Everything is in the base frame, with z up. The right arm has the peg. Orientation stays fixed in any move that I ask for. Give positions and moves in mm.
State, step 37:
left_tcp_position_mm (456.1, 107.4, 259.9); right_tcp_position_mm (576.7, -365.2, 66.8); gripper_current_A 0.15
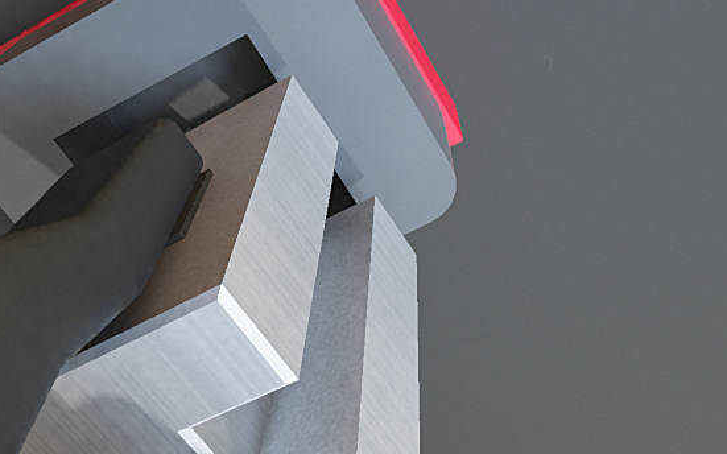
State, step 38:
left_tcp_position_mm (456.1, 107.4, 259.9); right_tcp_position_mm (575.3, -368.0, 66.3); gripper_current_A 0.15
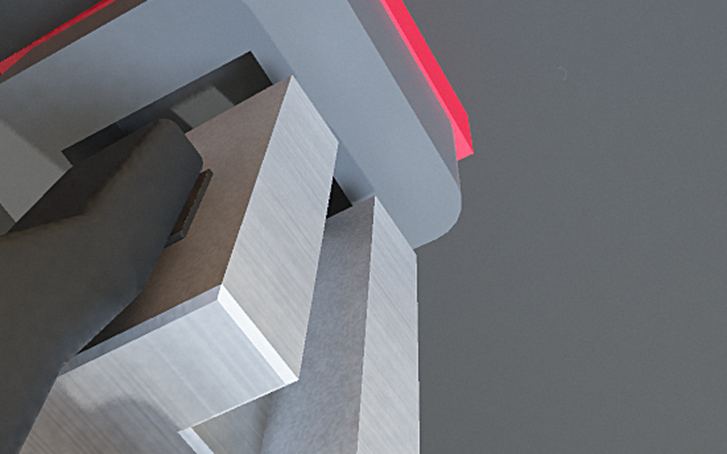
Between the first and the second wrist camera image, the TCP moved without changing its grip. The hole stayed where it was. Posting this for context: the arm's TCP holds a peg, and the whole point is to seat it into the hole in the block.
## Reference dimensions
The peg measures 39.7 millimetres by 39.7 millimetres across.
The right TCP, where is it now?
(575.3, -368.0, 66.3)
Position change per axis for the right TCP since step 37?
(-1.4, -2.8, -0.5)
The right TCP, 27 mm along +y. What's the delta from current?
(0.0, 27.0, 0.0)
